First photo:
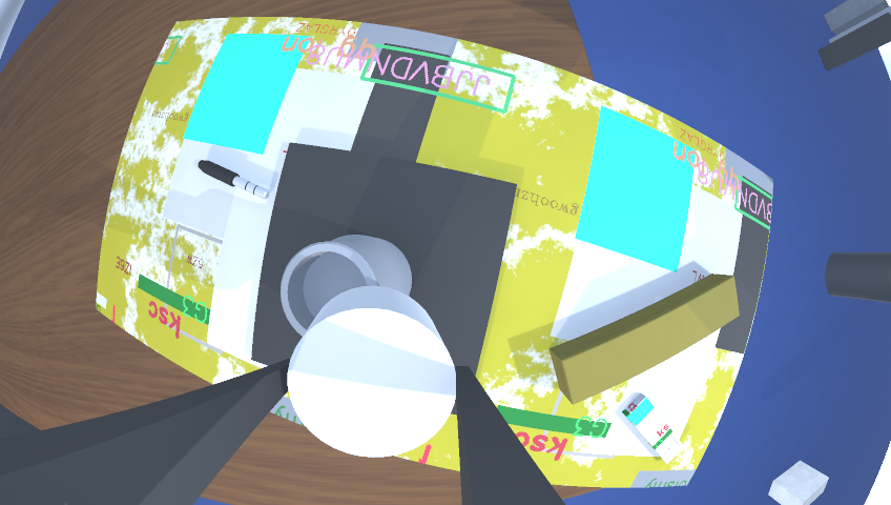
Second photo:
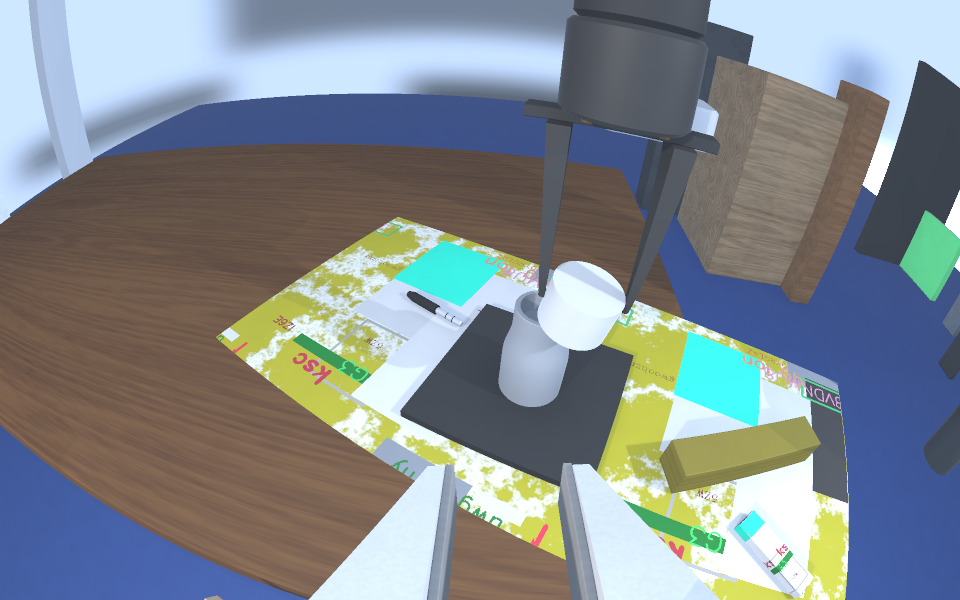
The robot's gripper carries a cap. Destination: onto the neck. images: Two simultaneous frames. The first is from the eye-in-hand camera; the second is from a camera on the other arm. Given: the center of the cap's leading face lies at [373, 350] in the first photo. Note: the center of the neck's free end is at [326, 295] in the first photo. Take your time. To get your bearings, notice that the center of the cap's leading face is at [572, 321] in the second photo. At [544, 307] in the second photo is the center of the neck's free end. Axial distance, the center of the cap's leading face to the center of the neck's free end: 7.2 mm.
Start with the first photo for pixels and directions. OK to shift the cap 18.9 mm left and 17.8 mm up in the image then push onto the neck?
No. Tilt the cap's tail end 10.3° left and 4.9° up in the image, pivoting on its leading end. Then make that move, and guide it straight on.
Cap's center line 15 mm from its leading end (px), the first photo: [372, 368]
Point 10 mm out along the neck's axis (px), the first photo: [316, 299]
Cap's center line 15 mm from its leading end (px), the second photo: [580, 305]
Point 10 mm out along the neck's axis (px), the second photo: [546, 295]
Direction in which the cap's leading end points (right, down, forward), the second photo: [-0.21, 0.68, 0.70]
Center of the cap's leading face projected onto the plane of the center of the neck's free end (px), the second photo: [569, 330]
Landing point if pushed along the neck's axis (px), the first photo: [377, 344]
